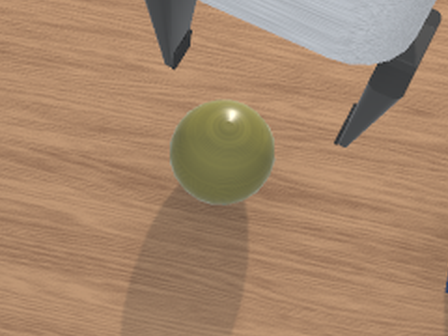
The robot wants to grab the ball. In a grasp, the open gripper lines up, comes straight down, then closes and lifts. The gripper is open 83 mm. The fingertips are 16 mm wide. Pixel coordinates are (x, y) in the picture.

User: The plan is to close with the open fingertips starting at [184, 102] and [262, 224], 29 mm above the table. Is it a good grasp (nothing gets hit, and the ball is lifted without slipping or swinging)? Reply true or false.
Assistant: true
